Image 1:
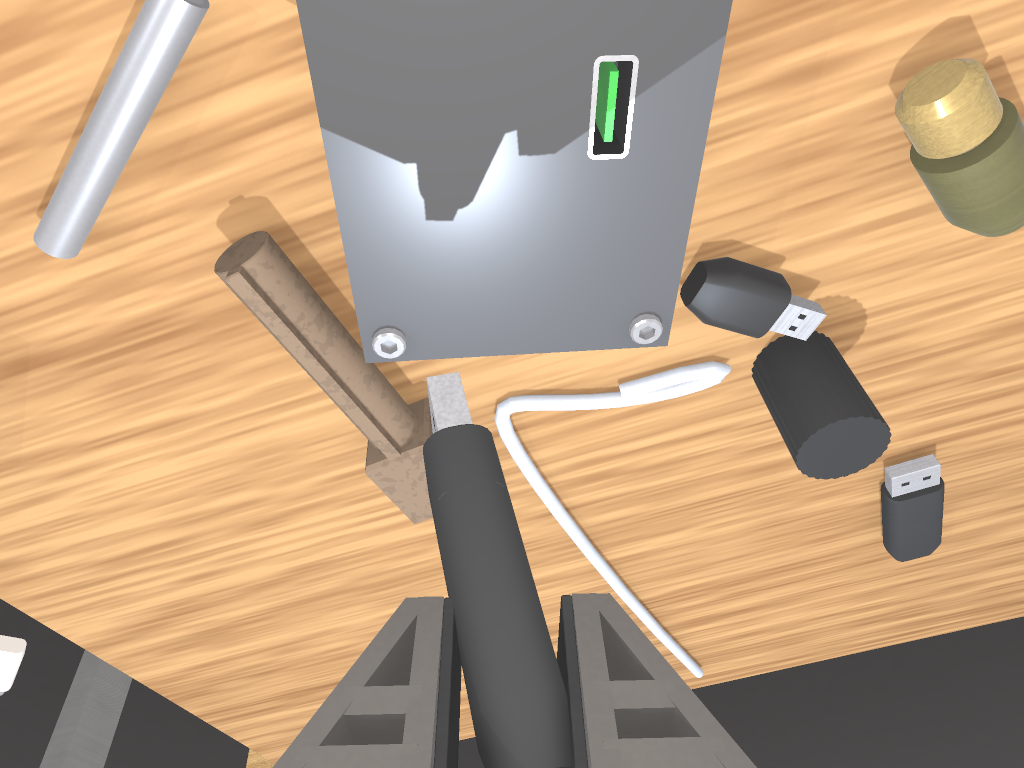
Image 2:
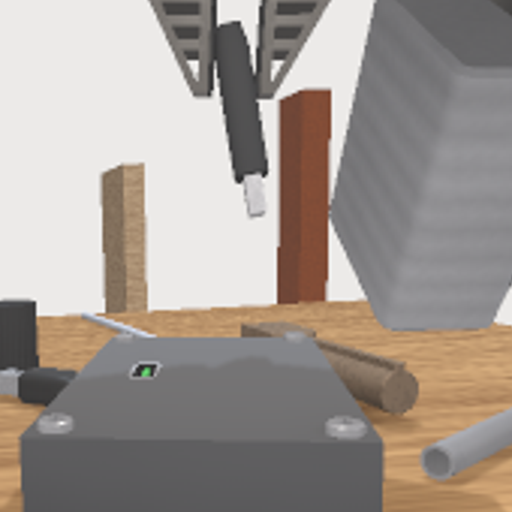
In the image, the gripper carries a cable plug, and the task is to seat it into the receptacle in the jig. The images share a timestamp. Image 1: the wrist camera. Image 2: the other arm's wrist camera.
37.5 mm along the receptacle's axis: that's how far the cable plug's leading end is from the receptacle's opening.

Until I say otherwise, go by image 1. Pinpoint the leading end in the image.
(445, 407)
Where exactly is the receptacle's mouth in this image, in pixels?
(612, 109)
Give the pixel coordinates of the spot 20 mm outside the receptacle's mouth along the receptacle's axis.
(639, 166)
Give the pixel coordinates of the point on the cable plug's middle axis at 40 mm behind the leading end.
(512, 689)
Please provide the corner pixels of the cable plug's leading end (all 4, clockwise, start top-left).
(425, 376), (458, 370), (463, 435), (433, 440)
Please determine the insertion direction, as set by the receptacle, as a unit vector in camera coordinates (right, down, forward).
[-0.08, -0.67, 0.74]
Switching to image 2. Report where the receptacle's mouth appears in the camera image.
(145, 370)
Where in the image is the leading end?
(257, 215)
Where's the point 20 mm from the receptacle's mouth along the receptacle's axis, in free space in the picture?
(143, 291)
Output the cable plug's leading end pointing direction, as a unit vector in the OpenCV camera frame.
[0.17, 0.98, 0.08]
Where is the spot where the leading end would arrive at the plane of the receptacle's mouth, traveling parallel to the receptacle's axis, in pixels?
(257, 350)
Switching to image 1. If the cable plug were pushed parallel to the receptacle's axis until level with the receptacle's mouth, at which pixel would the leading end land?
(443, 262)
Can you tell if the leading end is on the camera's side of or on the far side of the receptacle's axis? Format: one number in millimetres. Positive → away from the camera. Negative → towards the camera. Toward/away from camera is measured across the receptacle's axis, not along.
21.6
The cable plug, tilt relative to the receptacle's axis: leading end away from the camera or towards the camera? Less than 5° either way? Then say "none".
towards
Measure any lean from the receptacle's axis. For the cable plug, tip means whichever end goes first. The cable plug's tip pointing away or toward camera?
toward
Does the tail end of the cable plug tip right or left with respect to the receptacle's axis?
right
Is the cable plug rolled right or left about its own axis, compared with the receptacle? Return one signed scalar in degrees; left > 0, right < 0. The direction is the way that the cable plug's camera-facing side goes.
0
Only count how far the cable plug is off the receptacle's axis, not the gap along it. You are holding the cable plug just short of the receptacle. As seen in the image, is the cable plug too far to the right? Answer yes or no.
No
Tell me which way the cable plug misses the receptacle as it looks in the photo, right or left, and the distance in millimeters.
Left, 33.2 millimeters
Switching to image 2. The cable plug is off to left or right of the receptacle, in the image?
Right
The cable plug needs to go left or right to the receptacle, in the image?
Left
